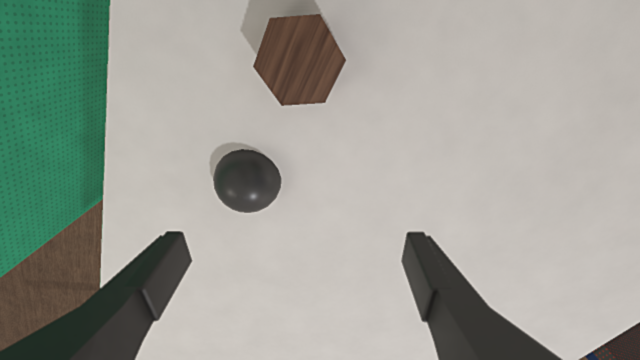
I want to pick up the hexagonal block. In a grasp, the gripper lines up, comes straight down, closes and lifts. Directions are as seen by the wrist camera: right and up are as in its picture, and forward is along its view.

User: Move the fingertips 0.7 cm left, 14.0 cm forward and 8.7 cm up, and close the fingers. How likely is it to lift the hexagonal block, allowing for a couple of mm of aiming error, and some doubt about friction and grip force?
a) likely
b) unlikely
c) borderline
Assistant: b
